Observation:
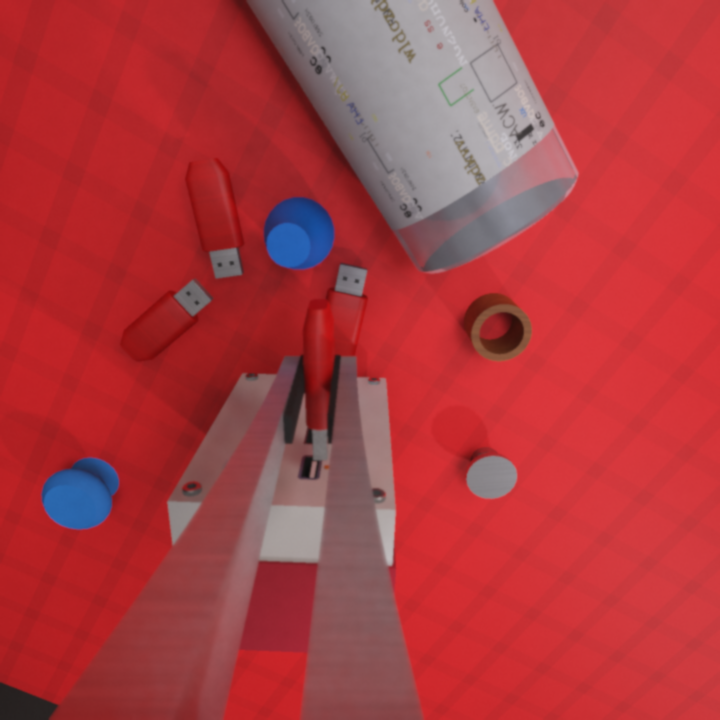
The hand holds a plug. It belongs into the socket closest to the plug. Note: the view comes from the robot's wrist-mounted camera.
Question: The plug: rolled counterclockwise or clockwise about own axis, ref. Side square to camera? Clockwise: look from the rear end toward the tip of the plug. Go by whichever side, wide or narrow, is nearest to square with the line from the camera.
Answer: Clockwise
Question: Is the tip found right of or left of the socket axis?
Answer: Right
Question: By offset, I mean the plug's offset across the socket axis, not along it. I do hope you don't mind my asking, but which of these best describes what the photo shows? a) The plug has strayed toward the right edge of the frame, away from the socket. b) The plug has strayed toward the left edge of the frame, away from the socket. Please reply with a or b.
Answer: a
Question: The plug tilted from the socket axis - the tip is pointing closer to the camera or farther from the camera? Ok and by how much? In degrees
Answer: 0°
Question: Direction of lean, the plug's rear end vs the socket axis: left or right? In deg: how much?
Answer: Left, 1°
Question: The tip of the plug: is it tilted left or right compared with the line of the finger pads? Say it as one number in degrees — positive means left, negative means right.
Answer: 0
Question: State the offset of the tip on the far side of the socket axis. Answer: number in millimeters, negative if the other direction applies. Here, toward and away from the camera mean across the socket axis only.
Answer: -2.0
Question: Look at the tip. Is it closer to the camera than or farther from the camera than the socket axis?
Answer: Closer
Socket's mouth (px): (310, 467)
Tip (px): (321, 450)
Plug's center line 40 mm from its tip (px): (318, 330)
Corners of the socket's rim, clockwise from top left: (305, 456), (319, 457), (316, 478), (300, 477)
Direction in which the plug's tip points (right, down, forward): [0.00, 0.93, 0.37]
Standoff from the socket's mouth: 7.4 mm
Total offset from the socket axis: 4.1 mm
